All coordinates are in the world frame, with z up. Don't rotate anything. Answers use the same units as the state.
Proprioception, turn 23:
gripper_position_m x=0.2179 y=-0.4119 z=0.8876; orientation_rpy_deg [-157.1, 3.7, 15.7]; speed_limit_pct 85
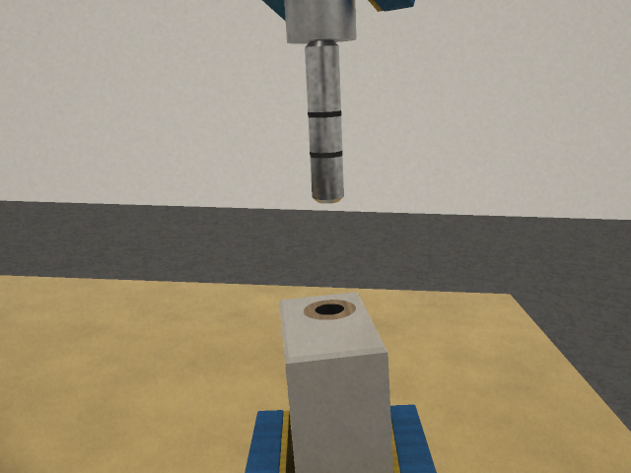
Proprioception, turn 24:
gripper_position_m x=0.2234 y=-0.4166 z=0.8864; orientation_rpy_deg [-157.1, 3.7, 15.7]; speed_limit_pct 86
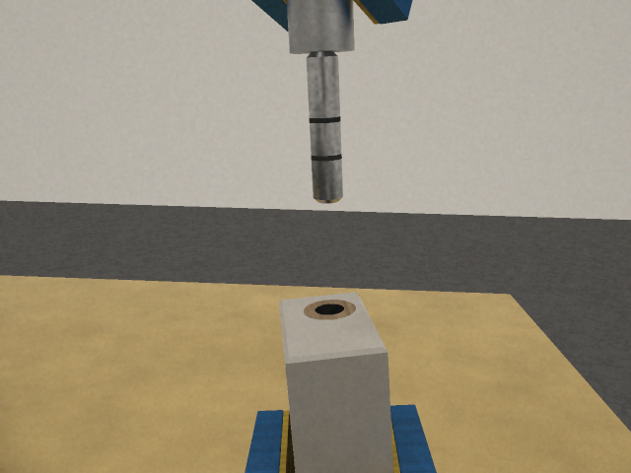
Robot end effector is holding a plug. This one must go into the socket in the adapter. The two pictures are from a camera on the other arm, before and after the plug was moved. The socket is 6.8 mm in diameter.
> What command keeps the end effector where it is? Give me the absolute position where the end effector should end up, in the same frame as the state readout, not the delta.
x=0.2234 y=-0.4166 z=0.8864

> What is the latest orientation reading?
[-157.1, 3.7, 15.7]
